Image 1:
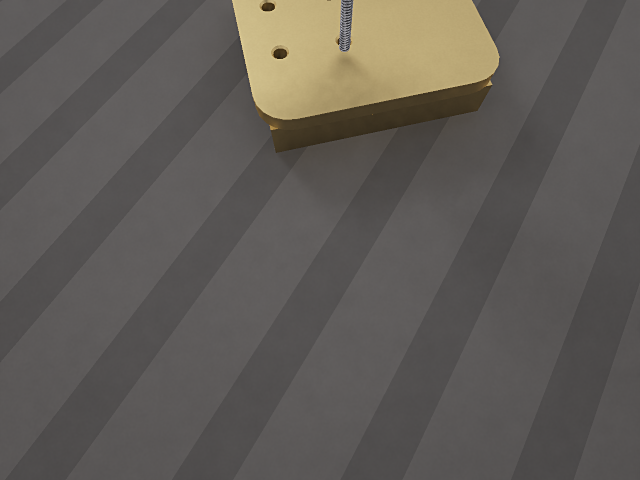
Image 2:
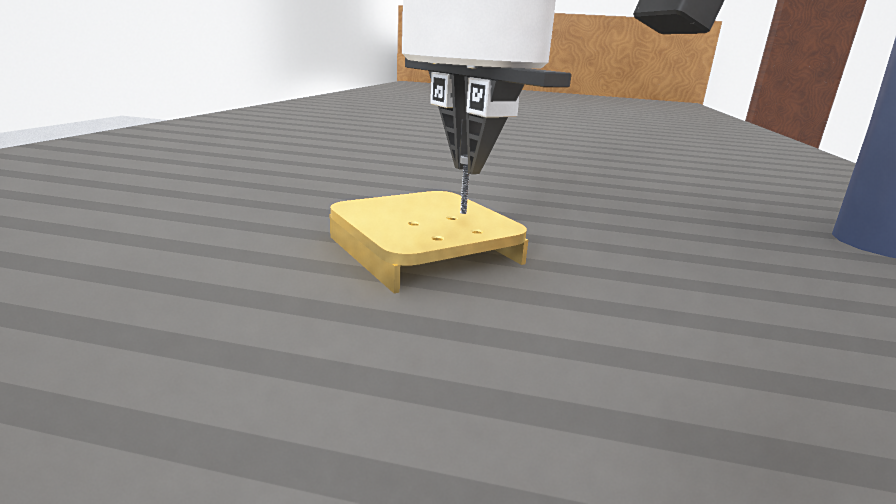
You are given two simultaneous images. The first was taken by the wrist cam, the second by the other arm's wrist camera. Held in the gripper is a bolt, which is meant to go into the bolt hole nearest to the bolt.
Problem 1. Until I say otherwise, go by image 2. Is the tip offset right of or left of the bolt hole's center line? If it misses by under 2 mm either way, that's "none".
Right

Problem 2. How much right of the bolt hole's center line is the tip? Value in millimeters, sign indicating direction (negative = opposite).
6.3

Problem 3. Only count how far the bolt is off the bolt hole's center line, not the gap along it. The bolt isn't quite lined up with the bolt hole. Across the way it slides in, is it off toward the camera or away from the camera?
away

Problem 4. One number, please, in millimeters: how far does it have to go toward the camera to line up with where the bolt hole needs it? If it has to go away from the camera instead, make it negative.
+2.2 mm

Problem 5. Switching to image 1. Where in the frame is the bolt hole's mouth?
(344, 39)

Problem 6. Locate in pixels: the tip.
(344, 48)

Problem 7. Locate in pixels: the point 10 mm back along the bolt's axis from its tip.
(345, 23)

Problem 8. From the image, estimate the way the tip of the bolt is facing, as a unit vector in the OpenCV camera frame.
[0.01, 0.34, 0.94]

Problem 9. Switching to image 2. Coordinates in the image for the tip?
(463, 213)

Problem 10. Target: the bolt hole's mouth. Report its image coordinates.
(451, 217)

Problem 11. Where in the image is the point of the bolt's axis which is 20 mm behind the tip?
(465, 178)

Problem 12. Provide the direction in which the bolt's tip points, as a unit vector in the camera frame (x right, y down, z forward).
[-0.06, 0.93, 0.37]

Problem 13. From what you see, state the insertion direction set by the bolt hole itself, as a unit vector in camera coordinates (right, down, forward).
[-0.06, 0.93, 0.37]

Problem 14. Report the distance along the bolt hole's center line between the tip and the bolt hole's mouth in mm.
2.4 mm

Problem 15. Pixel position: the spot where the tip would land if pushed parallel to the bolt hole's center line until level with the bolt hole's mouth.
(463, 217)

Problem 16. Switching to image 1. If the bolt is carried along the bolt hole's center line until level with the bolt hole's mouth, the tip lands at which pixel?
(344, 53)
